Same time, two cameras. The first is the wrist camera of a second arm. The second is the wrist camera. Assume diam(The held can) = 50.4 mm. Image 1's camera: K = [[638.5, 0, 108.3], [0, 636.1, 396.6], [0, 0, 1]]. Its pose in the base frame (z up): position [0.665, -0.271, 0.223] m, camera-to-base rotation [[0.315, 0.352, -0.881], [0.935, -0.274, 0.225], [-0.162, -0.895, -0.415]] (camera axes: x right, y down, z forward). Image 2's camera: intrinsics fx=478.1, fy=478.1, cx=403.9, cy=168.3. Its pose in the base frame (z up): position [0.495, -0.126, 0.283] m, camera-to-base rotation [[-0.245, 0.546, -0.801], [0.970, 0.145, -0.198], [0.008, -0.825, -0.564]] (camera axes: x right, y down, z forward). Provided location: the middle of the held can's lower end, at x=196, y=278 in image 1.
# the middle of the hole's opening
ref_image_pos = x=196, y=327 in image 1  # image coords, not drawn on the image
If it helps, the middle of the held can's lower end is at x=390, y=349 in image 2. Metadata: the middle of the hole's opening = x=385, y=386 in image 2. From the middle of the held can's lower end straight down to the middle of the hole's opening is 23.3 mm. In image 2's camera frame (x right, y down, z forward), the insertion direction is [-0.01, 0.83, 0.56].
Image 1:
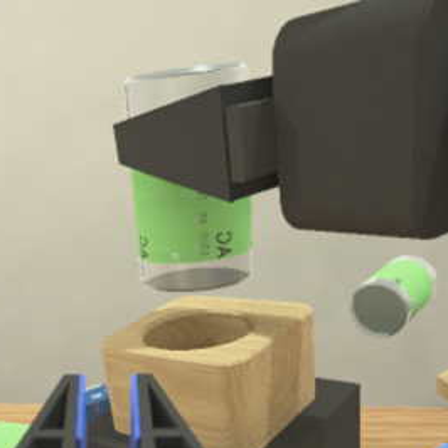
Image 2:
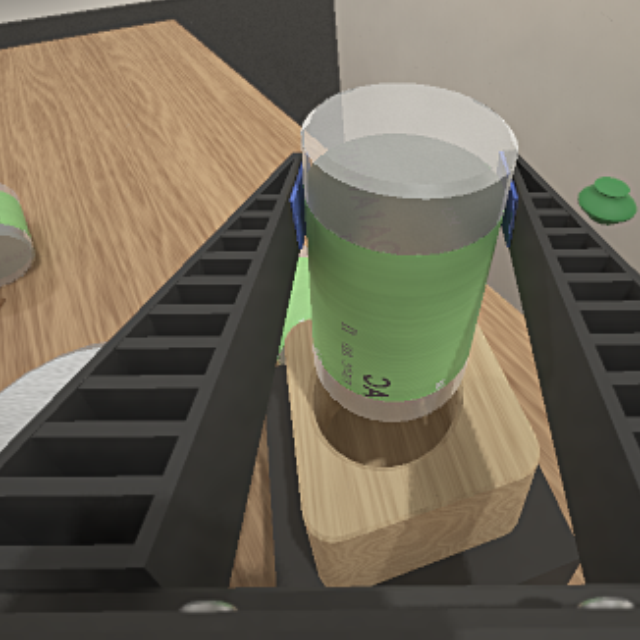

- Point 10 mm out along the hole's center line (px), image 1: x=194, y=307
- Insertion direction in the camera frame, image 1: [0.16, 0.90, 0.42]
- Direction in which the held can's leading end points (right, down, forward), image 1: [0.11, 0.92, 0.39]
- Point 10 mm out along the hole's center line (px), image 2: x=384, y=370
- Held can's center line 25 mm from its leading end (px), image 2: x=395, y=299
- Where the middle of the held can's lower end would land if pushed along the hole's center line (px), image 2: x=391, y=389
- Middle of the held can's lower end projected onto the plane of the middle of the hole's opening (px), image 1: x=201, y=326

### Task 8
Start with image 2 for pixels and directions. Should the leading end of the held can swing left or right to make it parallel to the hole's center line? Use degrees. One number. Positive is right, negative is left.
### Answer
4

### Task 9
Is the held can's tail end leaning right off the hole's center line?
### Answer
Yes

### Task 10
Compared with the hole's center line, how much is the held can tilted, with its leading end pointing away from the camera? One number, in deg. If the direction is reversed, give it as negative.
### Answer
0

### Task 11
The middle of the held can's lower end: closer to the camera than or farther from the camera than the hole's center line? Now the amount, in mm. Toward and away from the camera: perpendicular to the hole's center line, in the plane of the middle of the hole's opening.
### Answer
1.0 mm closer

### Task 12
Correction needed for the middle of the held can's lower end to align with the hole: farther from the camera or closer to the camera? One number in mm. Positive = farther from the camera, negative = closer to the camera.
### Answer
1.0

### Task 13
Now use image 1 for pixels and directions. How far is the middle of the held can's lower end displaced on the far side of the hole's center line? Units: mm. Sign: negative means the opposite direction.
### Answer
0.6
